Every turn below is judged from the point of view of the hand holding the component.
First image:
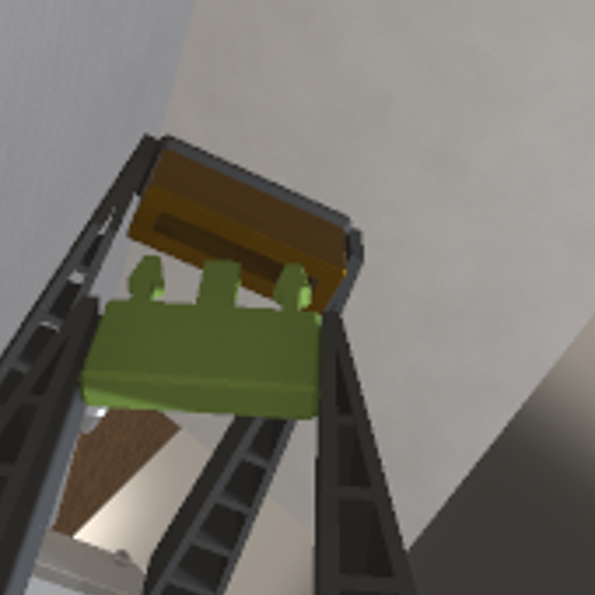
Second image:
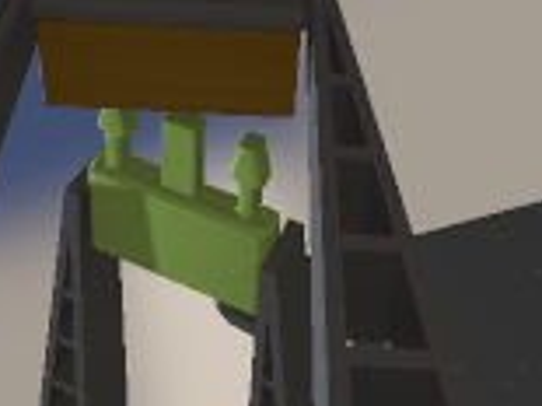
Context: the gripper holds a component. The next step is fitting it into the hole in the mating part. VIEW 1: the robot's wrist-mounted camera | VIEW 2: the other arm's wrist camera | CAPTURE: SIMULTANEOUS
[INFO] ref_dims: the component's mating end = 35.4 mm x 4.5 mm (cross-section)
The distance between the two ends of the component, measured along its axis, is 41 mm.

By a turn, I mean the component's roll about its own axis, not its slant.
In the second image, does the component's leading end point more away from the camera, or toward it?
toward
